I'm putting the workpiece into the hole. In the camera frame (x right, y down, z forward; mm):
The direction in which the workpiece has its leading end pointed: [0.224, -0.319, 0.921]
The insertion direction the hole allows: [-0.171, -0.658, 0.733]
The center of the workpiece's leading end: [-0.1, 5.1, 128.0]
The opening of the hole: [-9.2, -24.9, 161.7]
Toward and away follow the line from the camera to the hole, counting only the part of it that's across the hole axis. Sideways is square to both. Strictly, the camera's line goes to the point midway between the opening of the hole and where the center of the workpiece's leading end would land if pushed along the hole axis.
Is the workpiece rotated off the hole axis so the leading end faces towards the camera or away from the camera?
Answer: away

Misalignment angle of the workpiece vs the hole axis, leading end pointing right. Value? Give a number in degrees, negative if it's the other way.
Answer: +18

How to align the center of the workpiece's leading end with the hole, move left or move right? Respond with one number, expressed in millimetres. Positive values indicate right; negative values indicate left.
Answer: -1.2
